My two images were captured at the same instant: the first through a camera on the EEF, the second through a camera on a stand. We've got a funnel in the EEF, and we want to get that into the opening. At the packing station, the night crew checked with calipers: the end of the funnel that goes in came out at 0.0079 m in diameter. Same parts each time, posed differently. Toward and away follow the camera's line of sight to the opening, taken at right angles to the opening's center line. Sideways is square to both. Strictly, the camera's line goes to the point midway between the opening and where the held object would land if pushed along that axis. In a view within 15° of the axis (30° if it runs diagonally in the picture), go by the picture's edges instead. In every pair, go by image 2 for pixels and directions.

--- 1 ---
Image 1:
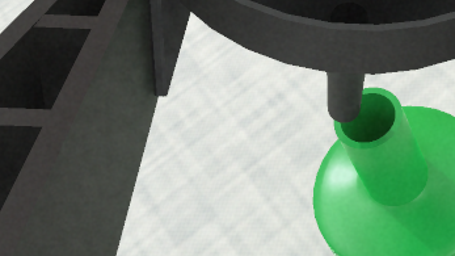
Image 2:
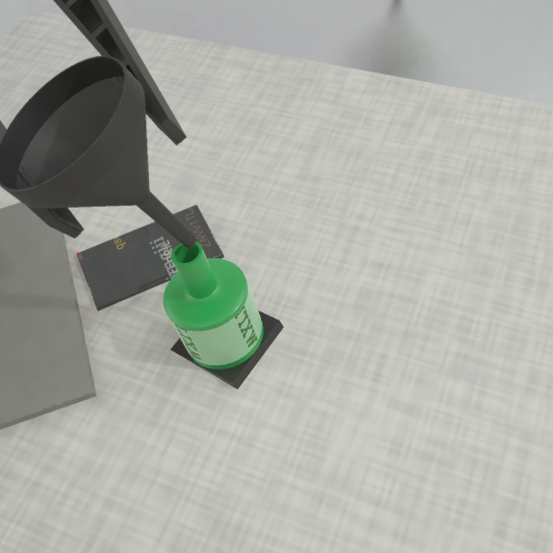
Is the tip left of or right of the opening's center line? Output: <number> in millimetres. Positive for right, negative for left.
3.5
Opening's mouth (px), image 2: [186, 253]
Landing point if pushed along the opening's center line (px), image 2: [193, 248]

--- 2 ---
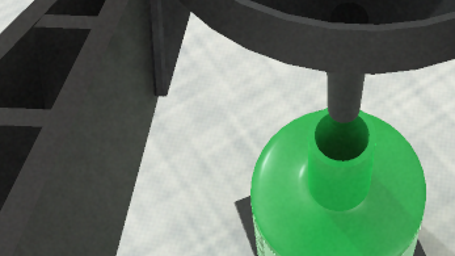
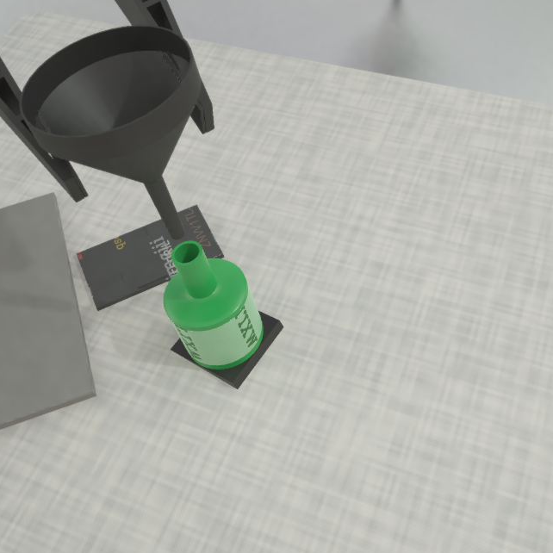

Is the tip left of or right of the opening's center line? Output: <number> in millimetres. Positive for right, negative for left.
0.0
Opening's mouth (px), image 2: [186, 253]
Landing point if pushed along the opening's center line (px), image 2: [186, 253]
